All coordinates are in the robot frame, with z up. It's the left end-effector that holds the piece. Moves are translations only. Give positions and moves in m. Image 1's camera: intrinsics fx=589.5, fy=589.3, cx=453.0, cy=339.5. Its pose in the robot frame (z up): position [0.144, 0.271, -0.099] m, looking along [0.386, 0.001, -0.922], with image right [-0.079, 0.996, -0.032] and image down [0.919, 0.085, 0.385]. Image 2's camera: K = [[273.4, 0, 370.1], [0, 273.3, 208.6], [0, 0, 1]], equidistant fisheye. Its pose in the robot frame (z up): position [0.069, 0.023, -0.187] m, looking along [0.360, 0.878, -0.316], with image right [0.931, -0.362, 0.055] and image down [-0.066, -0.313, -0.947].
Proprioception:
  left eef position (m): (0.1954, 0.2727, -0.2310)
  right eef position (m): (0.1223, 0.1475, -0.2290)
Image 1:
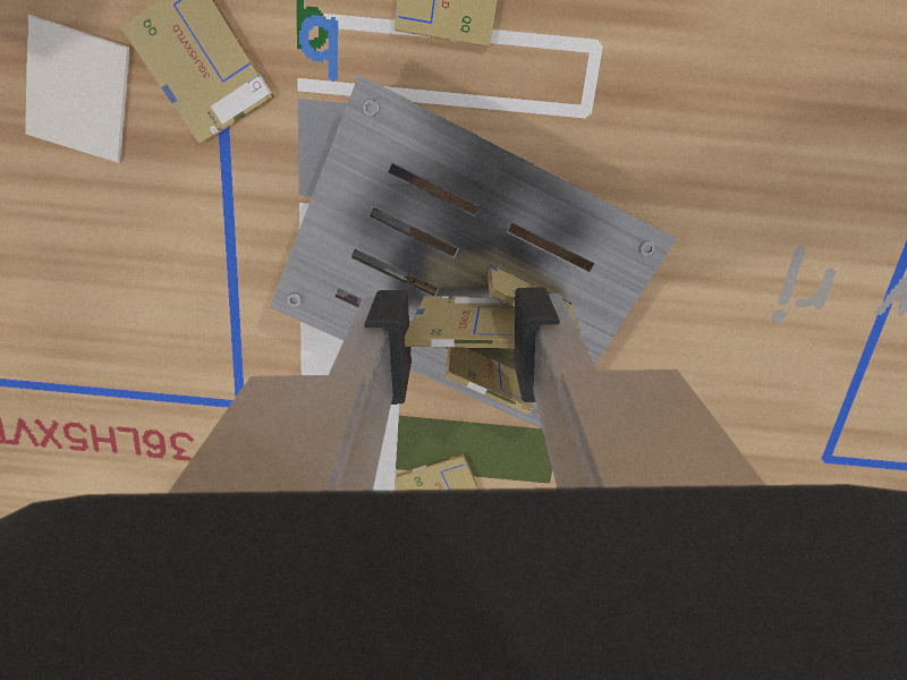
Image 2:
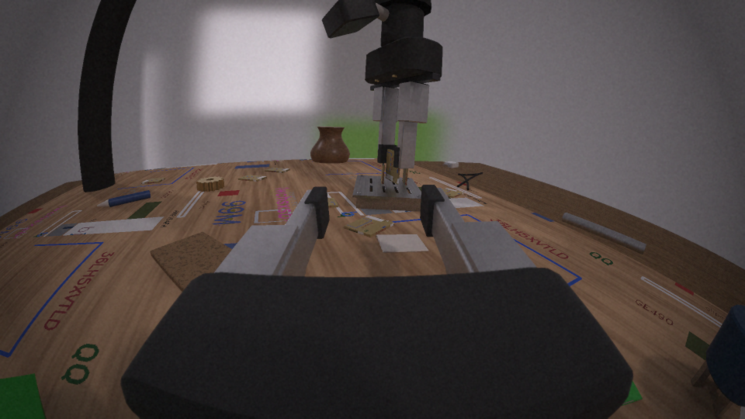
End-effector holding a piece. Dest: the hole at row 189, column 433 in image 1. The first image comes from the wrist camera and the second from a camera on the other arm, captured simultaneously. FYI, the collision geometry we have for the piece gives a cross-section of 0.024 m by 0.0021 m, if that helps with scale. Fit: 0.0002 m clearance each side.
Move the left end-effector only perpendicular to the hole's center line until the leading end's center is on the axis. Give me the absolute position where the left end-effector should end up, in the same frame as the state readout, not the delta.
(0.1681, 0.2611, -0.2310)
